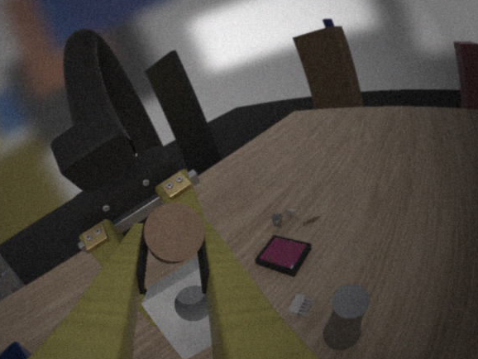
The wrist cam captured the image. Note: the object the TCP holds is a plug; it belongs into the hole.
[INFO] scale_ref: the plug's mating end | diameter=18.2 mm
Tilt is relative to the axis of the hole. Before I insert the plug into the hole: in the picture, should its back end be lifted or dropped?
Dropped
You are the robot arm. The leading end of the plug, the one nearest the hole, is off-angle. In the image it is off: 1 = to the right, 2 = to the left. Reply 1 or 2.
2
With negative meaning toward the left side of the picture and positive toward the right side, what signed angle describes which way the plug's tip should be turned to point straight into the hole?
+4°
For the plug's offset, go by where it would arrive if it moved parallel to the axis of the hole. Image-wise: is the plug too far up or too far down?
Too far up
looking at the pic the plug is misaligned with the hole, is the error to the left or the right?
to the left
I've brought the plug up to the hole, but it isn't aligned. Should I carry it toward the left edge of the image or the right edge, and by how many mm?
The right edge, 11.7 mm
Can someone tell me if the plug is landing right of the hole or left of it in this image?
It's landing left of it.
